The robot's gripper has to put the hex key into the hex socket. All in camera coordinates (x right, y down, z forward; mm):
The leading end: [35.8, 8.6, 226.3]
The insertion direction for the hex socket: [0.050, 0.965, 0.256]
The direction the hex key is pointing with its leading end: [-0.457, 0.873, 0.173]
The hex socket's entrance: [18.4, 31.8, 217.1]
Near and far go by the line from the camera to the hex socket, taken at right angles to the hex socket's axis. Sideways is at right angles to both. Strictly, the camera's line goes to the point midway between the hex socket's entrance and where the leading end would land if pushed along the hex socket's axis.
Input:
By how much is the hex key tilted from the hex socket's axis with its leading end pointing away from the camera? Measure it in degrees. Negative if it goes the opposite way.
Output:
-7

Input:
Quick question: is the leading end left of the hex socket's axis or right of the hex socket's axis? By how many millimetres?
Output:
right, 16.6 mm

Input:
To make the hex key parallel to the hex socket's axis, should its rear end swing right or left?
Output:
left

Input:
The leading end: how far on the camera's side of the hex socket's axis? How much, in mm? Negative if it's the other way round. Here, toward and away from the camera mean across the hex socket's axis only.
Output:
-16.8
